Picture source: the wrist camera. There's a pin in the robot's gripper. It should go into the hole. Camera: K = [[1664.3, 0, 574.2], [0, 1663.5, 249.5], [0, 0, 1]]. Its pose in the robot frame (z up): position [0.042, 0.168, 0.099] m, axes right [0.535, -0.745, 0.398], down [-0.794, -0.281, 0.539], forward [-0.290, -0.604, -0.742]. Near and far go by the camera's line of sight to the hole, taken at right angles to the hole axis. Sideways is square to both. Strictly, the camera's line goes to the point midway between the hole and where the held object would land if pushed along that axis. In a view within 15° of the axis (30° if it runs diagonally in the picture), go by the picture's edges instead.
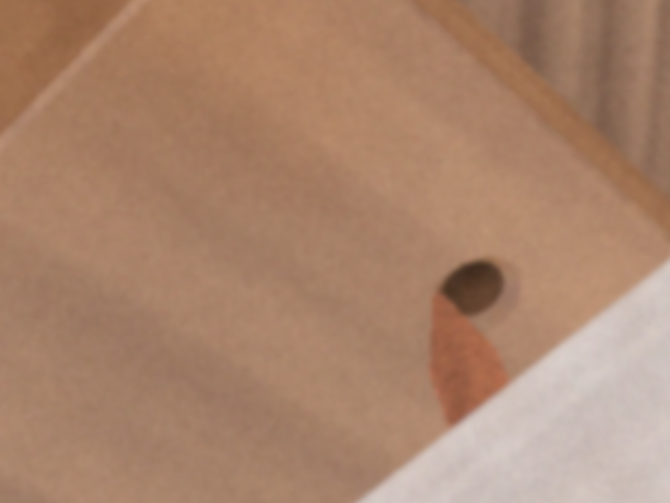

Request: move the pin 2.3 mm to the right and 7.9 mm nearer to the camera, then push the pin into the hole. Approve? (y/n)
No. That move goes the wrong way. Tilt the pin's rear end 7 deg to the right, pivoting on its tip. Move the pin 2.3 mm to the right and 7.9 mm further from the camera. Then push it straight in.
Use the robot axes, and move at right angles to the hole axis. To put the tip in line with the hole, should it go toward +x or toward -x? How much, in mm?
-x, 2.2 mm
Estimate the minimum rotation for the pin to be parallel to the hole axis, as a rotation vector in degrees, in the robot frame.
[2, 7, 0]
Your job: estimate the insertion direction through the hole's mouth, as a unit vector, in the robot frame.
[0.00, 0.00, -1.00]
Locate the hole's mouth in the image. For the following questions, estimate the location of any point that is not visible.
(477, 297)
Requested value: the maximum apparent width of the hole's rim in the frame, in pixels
68 px
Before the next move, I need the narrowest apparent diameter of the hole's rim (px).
51 px
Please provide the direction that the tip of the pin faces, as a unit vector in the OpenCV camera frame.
[-0.31, -0.62, 0.72]
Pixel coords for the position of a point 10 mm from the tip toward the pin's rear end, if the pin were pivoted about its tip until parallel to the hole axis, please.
(492, 387)
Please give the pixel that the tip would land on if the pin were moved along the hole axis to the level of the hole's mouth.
(404, 242)
